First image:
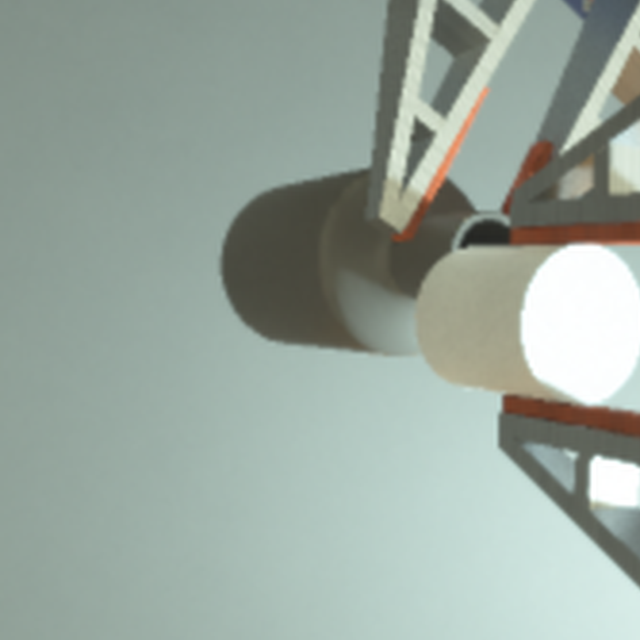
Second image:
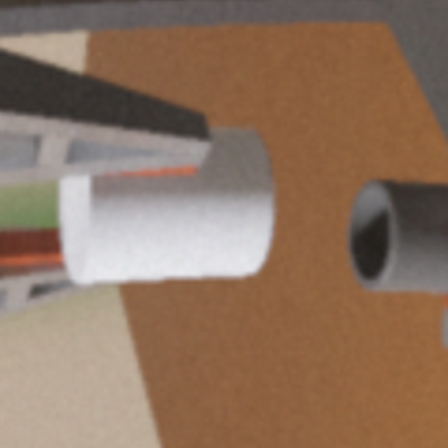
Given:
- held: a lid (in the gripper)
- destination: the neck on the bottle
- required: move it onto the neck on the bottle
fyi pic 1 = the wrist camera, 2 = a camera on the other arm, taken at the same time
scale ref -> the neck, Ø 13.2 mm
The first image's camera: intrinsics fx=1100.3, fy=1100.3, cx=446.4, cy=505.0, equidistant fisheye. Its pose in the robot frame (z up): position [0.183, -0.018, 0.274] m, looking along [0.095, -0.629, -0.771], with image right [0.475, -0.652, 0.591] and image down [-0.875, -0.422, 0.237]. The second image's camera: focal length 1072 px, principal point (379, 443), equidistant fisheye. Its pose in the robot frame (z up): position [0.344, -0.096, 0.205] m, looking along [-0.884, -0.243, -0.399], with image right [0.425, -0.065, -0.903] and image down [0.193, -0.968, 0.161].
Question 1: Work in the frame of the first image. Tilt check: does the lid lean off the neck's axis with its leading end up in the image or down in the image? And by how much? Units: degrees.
0 deg
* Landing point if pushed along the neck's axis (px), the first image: (429, 315)
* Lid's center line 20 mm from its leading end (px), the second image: (88, 204)

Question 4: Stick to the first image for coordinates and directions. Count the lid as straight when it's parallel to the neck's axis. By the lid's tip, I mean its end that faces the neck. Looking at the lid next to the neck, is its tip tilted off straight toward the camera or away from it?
Its tip is tilted off toward the camera.

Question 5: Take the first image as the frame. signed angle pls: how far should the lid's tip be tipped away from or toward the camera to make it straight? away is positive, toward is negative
+3°
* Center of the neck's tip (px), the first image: (490, 256)

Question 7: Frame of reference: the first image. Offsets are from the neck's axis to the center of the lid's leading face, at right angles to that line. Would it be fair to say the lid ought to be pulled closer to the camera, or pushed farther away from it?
pushed

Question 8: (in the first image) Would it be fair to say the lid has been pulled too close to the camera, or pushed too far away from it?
pulled
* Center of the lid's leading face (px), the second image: (248, 200)
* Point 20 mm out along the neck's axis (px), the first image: (578, 254)
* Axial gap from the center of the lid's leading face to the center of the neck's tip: 11 mm
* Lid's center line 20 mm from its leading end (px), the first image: (576, 324)
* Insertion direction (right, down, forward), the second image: [0.90, -0.05, 0.44]

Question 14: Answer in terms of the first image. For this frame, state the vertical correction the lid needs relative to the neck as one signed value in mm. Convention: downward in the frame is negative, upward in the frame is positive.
+8 mm
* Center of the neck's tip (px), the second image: (369, 234)
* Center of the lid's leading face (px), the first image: (472, 318)
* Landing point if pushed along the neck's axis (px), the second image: (329, 203)
